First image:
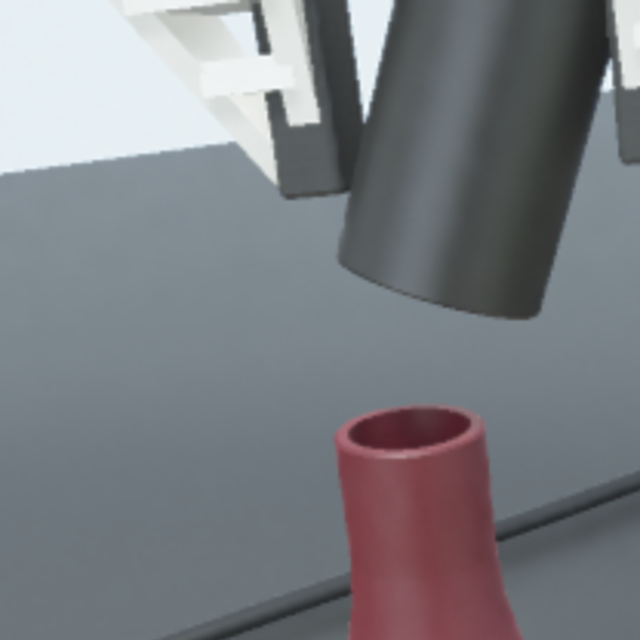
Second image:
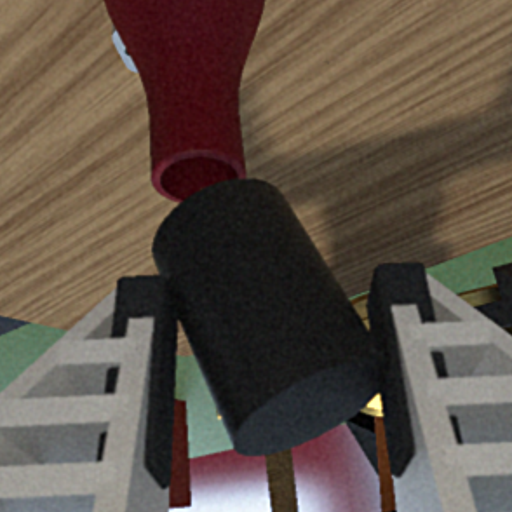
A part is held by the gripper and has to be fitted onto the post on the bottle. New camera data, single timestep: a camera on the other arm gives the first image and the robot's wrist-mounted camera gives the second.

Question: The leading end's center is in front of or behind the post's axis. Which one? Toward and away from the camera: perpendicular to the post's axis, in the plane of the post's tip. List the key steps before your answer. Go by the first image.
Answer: The first image: leading end at (437, 286), post at (409, 428)
The second image: leading end at (221, 232), post at (199, 180)
Let g be the gap along the axis, d the offset away from the first image's camera, and s the offset to the right in the first image
s ≈ 4.0 mm
In the first image it looks 12.4 mm out along the axis: 0.95 g + 0.32 d = 12.4
In the second image it looks 6.9 mm out along the axis: 0.83 g - 0.53 d - 0.2 s = 6.9
Solving: g = 11.7 mm, d = 3.9 mm
=> Behind
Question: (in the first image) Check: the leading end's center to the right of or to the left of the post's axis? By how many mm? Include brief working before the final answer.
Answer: Leading end at (437, 286), post at (409, 428)
Gap along the axis ≈ 11.8 mm
Pushed straight on, it lands at (450, 411)
Its miss has a component of 42.7 px to the right
Scale that way ≈ 10.72 px/mm
Offset = 42.7 / 10.72 = 4.0 mm
=> 4.0 mm right
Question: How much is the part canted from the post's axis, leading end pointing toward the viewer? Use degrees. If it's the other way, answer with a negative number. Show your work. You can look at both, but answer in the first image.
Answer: If it were straight, the part would be seen about 76° from end-on
It's seen about 80° from end-on
Its tail end leans 80 - 76 = 4° away from the viewer, so its leading end points toward the viewer
=> 4
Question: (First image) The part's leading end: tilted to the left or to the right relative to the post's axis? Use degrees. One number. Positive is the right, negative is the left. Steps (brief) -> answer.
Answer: Leading end at (437, 286)
20 mm back along its center line: (495, 59)
If it were straight, that would be at (414, 52)
The difference has a component of 80.5 px to the right
At about 11.62 px/mm, that's 80.5 / 11.62 = 6.9 mm
Its tail end leans asin(6.9 / 20) = 20° that way, so its leading end points to the left
=> -20
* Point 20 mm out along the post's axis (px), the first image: (384, 207)
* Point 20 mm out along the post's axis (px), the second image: (208, 305)
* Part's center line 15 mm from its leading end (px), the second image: (268, 321)
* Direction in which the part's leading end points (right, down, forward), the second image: [-0.41, -0.75, 0.52]
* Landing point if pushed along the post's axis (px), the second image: (214, 159)
